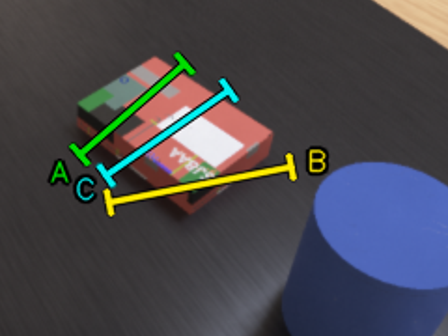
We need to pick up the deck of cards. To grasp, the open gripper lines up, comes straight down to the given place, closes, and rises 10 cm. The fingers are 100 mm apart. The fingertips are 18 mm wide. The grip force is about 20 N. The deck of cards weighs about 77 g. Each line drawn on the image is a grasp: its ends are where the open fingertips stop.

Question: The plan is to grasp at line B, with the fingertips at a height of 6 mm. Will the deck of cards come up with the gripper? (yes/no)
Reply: no
